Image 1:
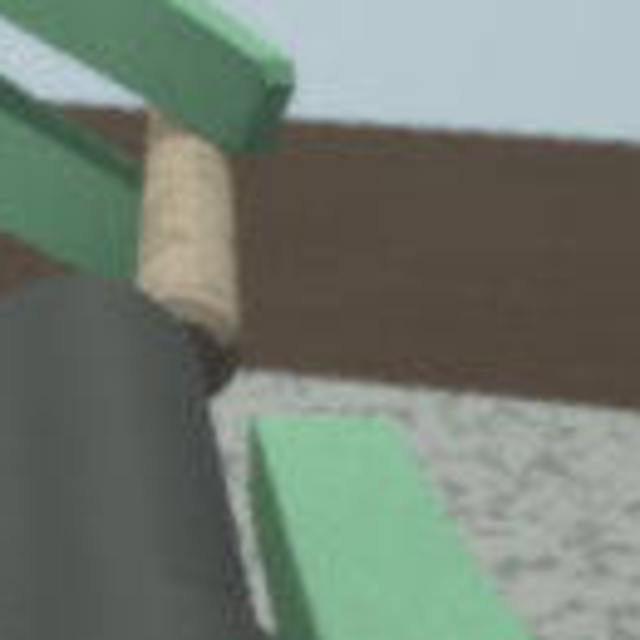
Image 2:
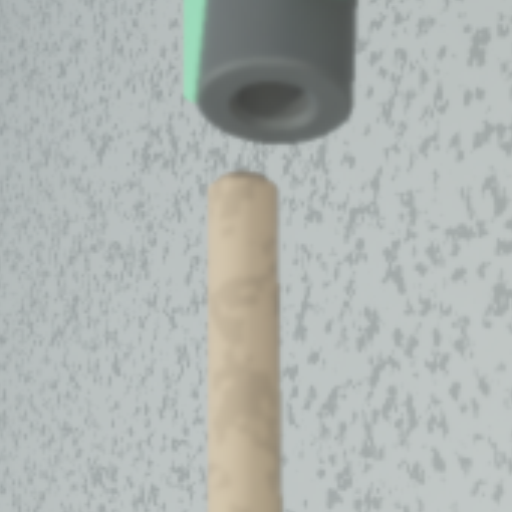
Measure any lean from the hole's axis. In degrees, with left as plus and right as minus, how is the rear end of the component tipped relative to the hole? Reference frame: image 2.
-5°

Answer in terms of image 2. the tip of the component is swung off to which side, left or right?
left

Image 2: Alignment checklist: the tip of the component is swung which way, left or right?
left

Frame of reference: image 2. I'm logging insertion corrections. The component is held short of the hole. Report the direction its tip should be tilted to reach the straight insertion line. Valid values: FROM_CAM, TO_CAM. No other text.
FROM_CAM

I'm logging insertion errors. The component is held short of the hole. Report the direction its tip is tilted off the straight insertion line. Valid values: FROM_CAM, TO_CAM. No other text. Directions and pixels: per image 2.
TO_CAM

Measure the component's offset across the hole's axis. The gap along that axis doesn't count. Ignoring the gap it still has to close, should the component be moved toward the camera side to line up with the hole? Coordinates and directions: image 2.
Yes

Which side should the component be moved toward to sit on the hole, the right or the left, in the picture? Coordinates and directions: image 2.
right
